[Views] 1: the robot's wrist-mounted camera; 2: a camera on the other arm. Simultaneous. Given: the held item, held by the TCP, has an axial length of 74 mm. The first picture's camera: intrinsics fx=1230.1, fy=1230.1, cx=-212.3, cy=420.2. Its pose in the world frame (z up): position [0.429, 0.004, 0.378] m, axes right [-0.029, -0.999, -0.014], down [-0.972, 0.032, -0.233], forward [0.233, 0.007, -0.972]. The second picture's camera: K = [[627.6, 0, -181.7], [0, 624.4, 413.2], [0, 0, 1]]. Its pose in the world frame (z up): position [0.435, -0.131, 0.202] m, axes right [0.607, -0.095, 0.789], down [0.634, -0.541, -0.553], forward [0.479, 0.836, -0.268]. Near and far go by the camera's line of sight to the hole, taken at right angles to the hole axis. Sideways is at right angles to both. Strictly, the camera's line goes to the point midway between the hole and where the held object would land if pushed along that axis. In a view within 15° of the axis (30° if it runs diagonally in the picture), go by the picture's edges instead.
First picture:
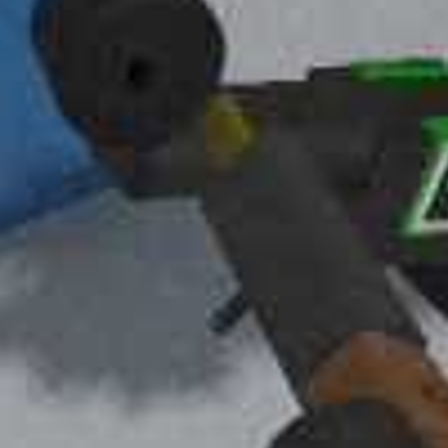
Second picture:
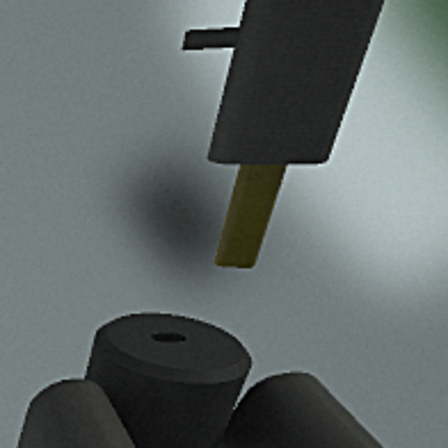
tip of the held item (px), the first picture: [212, 110]
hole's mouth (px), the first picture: [137, 78]
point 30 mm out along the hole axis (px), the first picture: [200, 192]
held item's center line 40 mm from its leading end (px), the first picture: [329, 317]
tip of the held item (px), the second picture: [233, 263]
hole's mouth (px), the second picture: [168, 337]
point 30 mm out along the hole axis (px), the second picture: [230, 142]
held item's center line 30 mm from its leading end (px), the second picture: [306, 21]
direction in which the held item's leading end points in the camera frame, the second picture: [0.10, 0.81, 0.58]
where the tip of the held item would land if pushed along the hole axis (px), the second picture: [202, 352]
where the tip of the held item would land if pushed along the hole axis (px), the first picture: [181, 60]
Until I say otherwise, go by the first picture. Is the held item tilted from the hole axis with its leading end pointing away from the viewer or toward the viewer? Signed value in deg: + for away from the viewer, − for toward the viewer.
-4
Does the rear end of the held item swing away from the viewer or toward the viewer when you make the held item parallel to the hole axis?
toward
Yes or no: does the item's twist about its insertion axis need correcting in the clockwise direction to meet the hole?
No
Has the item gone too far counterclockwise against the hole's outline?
No
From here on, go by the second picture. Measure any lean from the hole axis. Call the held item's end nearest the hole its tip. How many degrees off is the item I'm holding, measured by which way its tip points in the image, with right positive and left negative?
3°
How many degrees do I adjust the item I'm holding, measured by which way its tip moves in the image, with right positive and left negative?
-3°
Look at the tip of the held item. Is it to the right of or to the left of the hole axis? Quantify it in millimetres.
right, 5.2 mm
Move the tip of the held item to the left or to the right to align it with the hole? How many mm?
left, 5.2 mm
